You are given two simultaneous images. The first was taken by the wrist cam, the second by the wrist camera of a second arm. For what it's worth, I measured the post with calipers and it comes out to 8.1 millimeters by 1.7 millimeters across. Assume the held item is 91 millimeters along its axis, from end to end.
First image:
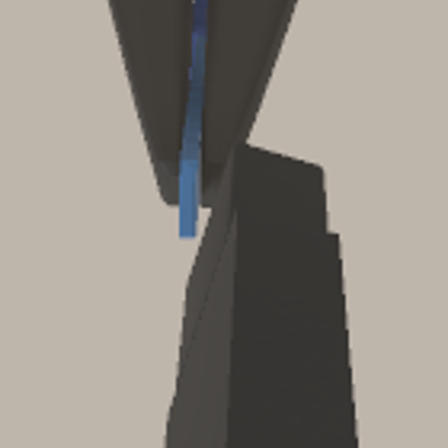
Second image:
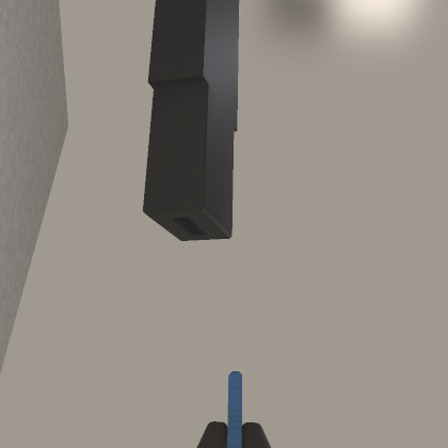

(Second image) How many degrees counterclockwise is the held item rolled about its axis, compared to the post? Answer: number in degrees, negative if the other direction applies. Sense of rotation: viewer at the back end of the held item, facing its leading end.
-15.5
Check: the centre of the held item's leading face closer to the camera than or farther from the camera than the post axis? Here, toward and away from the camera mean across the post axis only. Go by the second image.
closer
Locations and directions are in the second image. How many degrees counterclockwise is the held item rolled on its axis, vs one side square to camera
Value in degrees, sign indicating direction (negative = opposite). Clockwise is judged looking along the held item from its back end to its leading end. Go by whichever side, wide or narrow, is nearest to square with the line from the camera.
-19.6
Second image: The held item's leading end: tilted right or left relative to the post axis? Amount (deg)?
0.0 deg
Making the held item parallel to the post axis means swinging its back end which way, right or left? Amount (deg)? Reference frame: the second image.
0.0 deg
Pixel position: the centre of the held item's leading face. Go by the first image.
[254, 228]
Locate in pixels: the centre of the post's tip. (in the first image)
[187, 200]
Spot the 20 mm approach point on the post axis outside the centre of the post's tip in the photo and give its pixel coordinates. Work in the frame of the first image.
[177, 292]
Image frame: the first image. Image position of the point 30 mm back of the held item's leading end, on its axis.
[250, 403]
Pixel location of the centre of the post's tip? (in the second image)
[235, 372]
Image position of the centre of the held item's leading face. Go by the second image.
[190, 226]
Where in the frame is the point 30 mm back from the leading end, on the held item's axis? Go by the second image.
[199, 41]
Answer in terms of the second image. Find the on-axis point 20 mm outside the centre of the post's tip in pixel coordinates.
[237, 222]
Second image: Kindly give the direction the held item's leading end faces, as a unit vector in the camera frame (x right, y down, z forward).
[-0.02, 0.89, -0.45]
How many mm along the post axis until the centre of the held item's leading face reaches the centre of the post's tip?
17.8 mm
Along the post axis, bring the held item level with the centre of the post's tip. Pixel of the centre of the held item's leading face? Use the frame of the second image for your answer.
[182, 369]
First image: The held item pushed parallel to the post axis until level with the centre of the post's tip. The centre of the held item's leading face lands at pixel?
[256, 152]
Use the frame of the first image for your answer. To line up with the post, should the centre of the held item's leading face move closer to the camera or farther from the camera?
farther
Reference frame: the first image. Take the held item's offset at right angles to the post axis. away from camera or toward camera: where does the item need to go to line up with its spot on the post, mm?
away from camera, 5.4 mm
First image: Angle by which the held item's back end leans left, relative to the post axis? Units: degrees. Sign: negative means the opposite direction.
0.0
